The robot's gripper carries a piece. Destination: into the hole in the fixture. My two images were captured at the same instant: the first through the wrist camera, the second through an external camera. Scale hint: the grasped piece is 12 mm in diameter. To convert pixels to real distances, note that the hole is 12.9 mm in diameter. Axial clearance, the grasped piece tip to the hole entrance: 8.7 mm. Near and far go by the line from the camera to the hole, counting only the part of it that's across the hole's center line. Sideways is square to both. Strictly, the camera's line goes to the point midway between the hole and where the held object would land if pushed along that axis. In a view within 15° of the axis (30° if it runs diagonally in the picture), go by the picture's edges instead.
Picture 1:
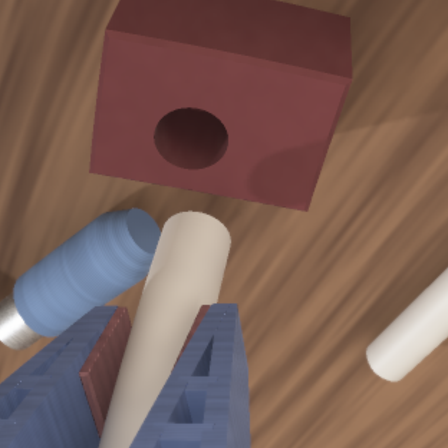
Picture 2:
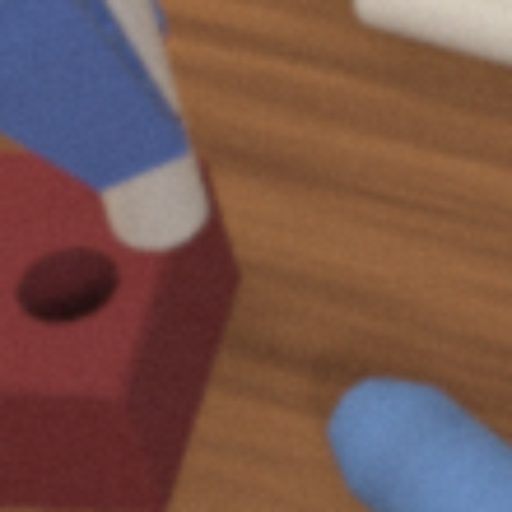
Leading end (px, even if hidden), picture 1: [197, 232]
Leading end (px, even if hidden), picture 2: [160, 216]

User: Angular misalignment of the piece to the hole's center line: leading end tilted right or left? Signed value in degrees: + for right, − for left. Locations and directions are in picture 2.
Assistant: -1
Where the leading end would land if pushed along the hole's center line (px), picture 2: [175, 264]
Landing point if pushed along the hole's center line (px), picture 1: [203, 200]
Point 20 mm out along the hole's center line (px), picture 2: [30, 175]

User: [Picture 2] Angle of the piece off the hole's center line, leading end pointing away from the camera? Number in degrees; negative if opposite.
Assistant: 6

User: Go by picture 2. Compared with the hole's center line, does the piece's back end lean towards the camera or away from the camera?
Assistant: Towards

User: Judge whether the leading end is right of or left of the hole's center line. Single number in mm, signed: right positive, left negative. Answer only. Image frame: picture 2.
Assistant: 13.4
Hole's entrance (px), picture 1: [191, 139]
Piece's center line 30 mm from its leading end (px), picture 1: [160, 373]
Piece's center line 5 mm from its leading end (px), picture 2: [153, 191]
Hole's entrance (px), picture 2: [67, 285]
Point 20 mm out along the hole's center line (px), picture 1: [175, 215]
